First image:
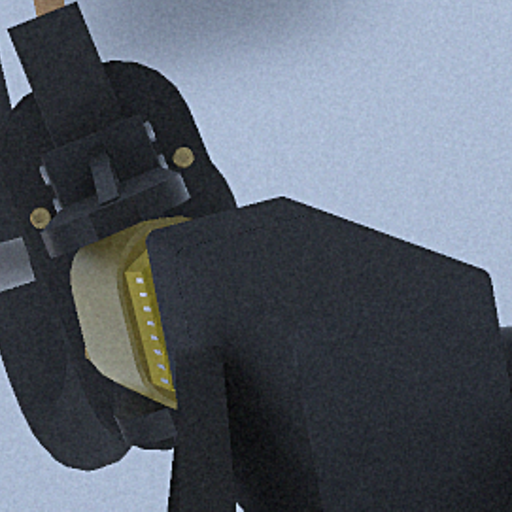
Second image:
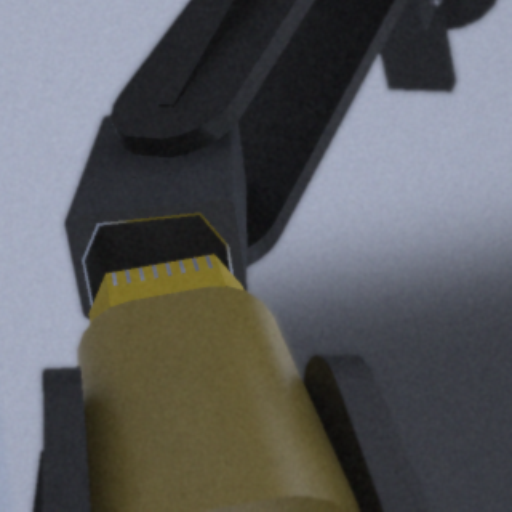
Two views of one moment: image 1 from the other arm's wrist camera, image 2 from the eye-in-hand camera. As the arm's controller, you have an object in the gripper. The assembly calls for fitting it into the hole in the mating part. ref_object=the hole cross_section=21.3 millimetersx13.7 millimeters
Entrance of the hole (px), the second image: (156, 261)
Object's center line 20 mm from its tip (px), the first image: (169, 310)
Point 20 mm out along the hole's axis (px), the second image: (144, 335)

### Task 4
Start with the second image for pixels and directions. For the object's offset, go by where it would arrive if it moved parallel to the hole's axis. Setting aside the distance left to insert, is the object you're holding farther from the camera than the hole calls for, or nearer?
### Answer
Nearer

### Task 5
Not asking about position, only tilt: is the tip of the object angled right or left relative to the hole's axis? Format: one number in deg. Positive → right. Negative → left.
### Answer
-11

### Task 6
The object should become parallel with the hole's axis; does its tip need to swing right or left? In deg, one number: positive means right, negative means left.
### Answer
+11
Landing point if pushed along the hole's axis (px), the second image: (172, 260)

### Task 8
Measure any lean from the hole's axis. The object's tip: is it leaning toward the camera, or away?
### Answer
away
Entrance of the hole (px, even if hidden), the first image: (239, 321)
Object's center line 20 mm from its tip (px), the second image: (187, 391)
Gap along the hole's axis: 13.3 mm
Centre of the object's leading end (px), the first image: (207, 315)
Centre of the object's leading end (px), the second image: (166, 307)
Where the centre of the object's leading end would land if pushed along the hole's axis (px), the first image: (243, 342)
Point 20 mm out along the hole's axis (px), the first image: (188, 285)

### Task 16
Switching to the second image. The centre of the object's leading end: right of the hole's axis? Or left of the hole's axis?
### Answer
Right

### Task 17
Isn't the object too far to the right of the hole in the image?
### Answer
Yes

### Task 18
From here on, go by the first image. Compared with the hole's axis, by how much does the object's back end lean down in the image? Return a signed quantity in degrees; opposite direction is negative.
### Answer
+11

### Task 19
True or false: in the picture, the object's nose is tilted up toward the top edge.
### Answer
True
